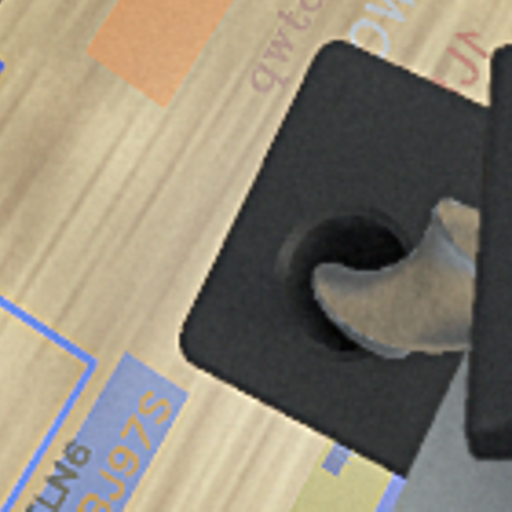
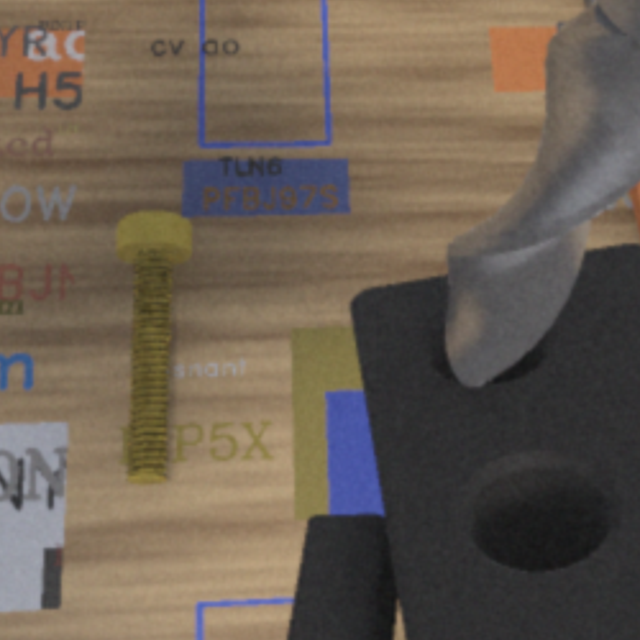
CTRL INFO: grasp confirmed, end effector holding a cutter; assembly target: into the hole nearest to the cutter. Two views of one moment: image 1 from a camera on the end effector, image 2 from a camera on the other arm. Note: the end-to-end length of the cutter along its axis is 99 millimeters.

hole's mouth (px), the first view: [346, 280]
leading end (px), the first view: [362, 310]
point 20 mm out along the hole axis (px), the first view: [305, 256]
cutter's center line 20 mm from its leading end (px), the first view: [440, 280]
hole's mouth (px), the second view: [486, 338]
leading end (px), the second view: [471, 331]
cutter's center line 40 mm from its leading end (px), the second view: [600, 112]
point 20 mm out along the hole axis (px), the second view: [469, 183]
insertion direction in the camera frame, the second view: [0.11, 0.86, 0.50]
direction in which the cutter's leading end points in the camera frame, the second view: [-0.23, 0.55, 0.80]
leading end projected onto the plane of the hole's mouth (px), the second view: [475, 362]
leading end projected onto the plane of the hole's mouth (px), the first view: [370, 314]

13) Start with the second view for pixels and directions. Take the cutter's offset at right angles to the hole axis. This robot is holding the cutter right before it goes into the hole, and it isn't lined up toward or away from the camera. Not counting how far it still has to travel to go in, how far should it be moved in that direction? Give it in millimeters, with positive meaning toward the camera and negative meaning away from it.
-3.9 mm

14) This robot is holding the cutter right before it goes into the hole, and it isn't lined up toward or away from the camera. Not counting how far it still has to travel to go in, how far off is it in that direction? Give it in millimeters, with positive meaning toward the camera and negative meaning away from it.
+3.9 mm

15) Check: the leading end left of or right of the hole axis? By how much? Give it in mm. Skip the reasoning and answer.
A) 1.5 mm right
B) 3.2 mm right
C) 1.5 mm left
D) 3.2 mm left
C

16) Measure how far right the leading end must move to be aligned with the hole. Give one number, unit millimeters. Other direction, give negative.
+1.5

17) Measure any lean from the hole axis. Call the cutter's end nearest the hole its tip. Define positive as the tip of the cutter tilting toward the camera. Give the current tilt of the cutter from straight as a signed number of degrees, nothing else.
-26.3

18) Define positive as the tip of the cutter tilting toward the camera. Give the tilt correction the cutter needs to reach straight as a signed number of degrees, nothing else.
26.3
